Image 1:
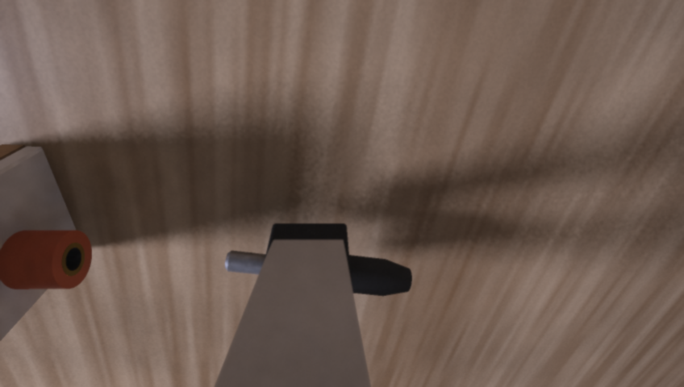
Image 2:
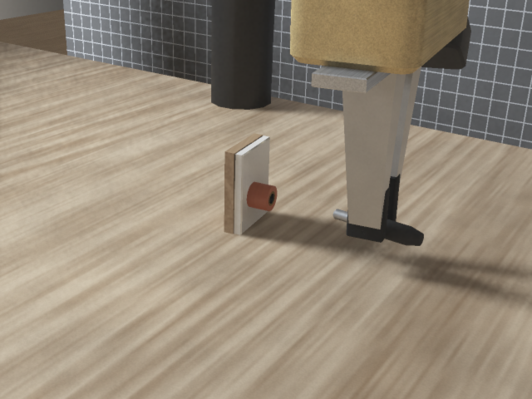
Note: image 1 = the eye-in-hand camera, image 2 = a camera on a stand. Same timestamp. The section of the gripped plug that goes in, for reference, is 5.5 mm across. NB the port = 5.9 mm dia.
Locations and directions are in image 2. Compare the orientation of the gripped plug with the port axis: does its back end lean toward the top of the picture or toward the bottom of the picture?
down

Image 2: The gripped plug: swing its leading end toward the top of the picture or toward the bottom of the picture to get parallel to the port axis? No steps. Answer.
down

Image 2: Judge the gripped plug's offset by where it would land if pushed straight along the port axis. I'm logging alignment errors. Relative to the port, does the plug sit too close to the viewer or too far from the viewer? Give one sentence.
It sits too close to the viewer.

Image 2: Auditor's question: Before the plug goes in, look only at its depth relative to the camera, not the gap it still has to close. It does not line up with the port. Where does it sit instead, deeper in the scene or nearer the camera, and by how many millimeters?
Nearer the camera, 1 mm

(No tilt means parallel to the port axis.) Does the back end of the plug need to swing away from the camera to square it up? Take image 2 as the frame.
Yes

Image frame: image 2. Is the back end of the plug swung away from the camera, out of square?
No
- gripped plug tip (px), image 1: [226, 260]
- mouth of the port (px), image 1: [73, 259]
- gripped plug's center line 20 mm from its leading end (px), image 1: [302, 268]
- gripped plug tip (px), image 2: [334, 213]
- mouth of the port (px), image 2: [271, 198]
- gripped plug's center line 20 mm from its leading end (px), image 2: [368, 223]
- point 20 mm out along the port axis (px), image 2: [304, 205]
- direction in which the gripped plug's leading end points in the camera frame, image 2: [-0.83, -0.26, 0.50]
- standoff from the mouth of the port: 38 mm
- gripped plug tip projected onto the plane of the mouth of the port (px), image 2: [271, 199]
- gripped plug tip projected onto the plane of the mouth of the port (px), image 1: [75, 261]

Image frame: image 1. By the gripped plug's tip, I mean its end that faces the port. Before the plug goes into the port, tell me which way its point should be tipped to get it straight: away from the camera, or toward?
Away

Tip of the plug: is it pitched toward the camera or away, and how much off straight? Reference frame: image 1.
Toward, 6°
